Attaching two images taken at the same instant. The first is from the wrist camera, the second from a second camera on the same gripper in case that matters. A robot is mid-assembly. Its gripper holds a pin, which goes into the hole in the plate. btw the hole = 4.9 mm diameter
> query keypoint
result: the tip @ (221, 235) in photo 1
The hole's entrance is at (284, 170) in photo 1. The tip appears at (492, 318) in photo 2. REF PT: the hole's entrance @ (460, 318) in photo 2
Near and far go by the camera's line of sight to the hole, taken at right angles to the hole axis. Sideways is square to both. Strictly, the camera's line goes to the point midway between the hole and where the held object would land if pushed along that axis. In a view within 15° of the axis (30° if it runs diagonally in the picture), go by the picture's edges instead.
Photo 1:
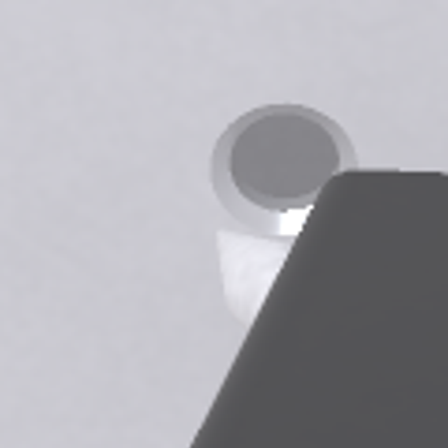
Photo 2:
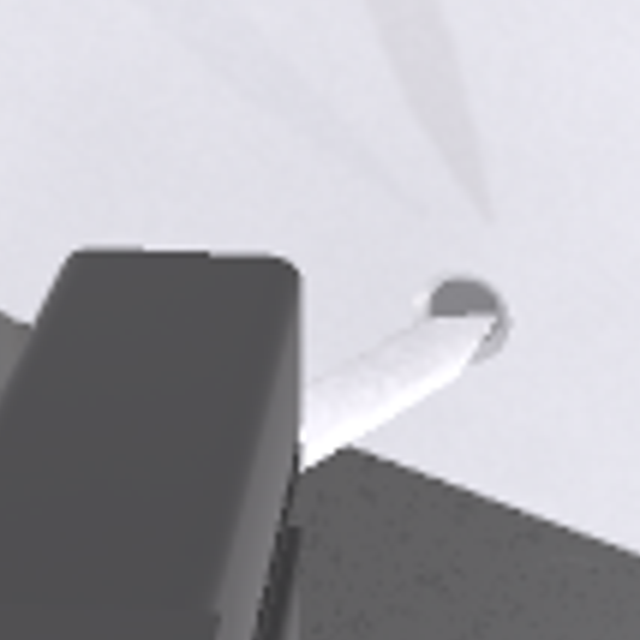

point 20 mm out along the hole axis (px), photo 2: (382, 457)
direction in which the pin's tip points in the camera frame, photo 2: [0.50, -0.28, 0.82]
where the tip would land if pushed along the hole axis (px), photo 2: (502, 298)
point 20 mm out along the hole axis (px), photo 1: (273, 362)
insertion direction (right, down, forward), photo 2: [0.14, -0.34, 0.93]
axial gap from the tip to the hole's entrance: 0.0032 m
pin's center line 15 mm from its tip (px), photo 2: (346, 402)
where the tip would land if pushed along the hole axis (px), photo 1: (224, 206)

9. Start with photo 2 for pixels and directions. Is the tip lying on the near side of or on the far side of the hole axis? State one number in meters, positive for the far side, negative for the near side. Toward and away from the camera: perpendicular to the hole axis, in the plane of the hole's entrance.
-0.0027

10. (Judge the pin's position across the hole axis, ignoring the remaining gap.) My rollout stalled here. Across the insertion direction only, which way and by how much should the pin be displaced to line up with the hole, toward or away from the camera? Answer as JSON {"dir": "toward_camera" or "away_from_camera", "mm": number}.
{"dir": "away_from_camera", "mm": 2.7}

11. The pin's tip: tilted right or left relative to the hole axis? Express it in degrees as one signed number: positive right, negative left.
20
